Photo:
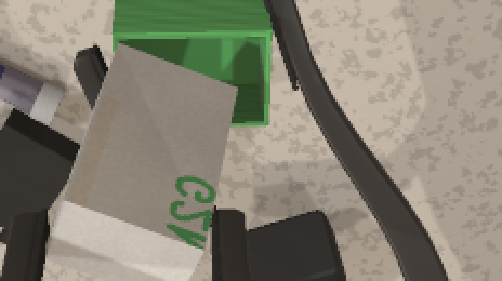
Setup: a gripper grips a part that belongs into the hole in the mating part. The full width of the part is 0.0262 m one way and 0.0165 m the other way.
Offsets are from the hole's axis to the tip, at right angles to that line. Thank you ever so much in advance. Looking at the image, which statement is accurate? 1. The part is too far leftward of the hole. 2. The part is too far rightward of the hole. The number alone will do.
1
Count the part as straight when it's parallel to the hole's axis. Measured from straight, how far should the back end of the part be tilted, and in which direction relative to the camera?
7°, toward the camera
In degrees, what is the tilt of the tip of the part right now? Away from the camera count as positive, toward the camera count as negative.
-7°
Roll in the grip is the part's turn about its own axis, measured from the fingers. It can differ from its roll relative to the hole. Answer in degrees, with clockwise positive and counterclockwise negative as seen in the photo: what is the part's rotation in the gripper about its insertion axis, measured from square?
+20°
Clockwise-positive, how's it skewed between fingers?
+20°
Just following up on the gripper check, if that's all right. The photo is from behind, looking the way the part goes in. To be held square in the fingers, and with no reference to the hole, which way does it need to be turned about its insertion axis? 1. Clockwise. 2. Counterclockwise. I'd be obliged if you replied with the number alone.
2
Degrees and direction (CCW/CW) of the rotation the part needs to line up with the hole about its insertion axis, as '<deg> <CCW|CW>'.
21 CCW
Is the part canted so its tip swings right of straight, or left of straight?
Right
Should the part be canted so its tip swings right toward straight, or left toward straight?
Left
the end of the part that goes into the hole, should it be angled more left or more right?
left
